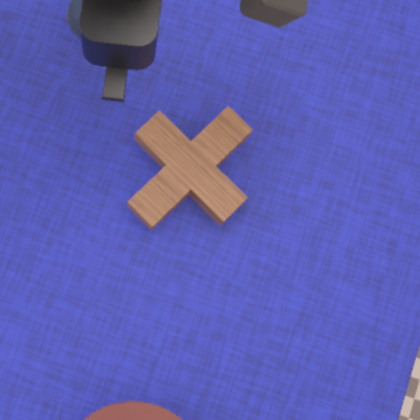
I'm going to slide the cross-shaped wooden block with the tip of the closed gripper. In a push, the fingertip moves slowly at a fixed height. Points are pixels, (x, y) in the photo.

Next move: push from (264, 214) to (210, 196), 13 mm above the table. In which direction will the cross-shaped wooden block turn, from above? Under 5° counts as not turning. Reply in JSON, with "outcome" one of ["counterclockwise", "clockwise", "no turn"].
{"outcome": "clockwise"}
